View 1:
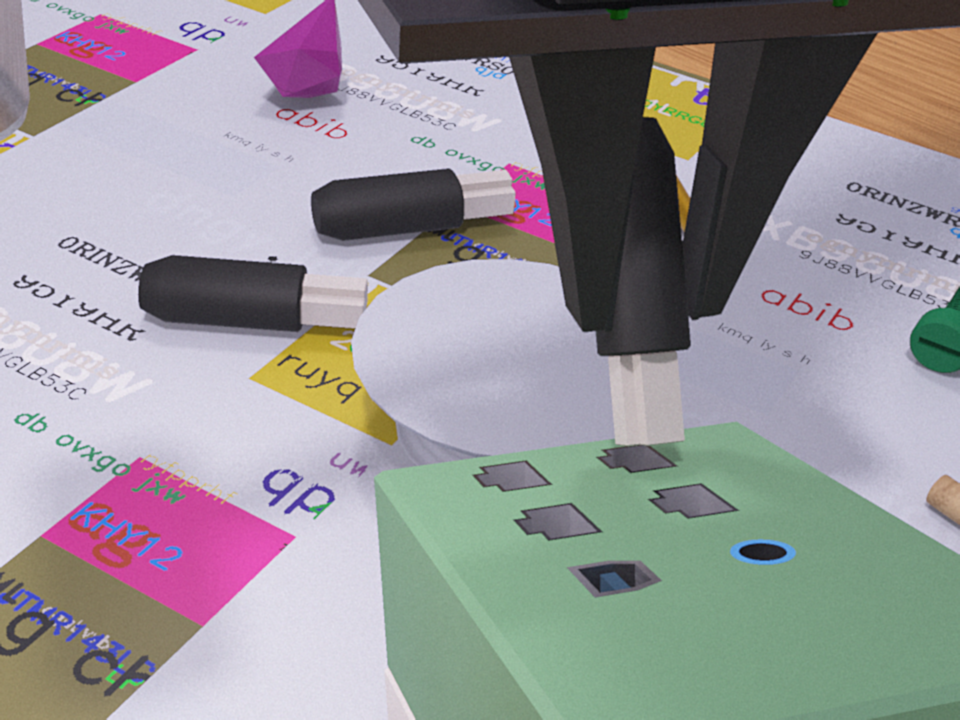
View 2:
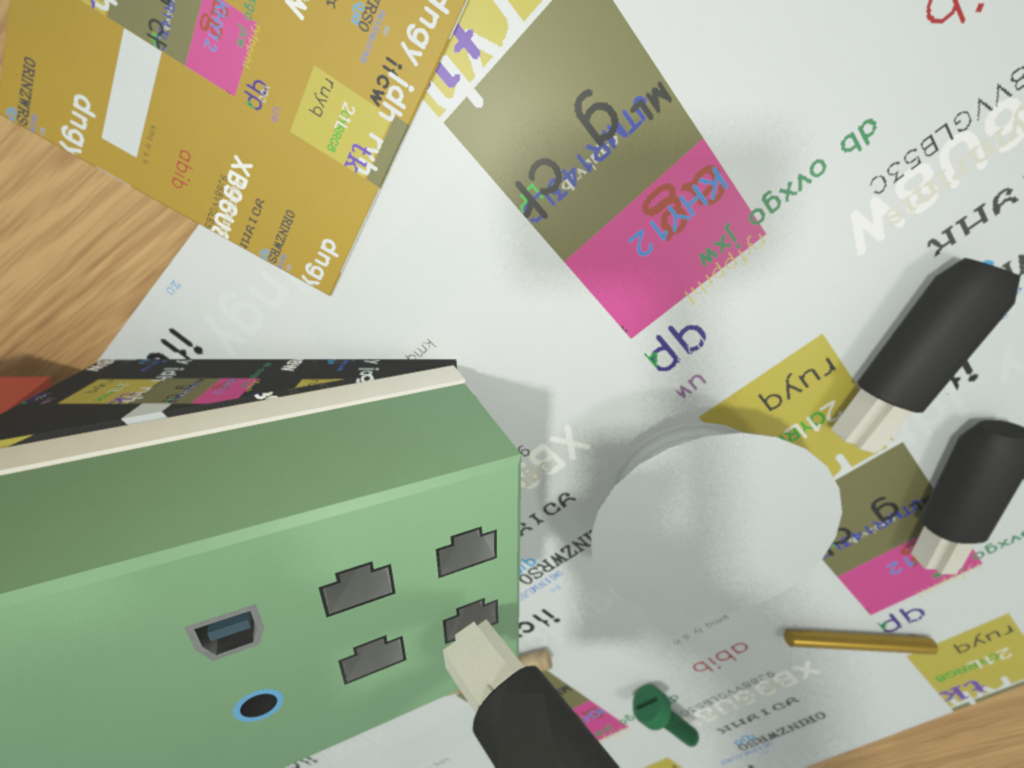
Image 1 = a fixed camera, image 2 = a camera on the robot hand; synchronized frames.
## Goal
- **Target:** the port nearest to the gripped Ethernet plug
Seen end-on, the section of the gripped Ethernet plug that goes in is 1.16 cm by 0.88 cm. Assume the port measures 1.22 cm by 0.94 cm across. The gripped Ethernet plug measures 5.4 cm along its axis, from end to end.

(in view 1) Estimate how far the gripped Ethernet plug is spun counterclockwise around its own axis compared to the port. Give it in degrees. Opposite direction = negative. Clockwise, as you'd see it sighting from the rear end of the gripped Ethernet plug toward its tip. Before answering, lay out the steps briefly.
Across its tip, its midline runs from (627, 445) to (675, 439)
Matched to the port, that would run from (627, 445) to (676, 439)
So it's rolled about 2° counterclockwise
Answer: +2
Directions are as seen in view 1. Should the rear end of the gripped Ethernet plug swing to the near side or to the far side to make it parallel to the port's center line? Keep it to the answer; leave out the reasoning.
Near side
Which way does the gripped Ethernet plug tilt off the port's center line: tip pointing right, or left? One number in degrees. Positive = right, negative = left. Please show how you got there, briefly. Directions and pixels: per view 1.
Tip at (651, 442)
30 mm back along its center line: (636, 263)
If it were straight, that would be at (648, 266)
The difference has a component of 11.7 px left
At about 6.12 px/mm, that's 11.7 / 6.12 = 1.9 mm
Its rear end leans asin(1.9 / 30) = 4° that way, so its tip points right
Answer: +4
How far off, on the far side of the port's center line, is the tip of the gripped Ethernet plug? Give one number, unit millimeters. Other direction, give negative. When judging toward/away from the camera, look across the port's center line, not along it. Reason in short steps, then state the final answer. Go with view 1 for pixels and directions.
View 1: tip at (651, 442), port at (638, 457)
View 2: tip at (465, 642), port at (471, 621)
Let g be the gap along the axis, d the offset away from view 1's camera, and s the offset to the right in view 1
s ≈ 2.3 mm
In view 1 it looks 2.6 mm out along the axis: 0.95 g + 0.32 d = 2.6
In view 2 it looks -3.0 mm across the axis (right is positive): 0.82 d - 0.57 s = -3.0
Solving: g = 3.4 mm, d = -2.1 mm
Answer: -2.1
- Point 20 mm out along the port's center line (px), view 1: (636, 343)
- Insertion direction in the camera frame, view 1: [0.05, 0.97, 0.25]
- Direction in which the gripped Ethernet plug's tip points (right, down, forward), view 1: [0.09, 1.00, 0.01]
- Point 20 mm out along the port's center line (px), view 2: (506, 704)
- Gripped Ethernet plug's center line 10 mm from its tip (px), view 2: (491, 677)
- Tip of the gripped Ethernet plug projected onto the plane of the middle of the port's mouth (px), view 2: (460, 629)
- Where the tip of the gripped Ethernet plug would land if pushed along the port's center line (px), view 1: (652, 461)
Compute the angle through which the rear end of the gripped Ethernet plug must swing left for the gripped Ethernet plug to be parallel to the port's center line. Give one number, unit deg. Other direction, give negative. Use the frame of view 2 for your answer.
+13
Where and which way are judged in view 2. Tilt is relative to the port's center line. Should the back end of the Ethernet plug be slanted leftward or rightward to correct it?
It should be slanted leftward.
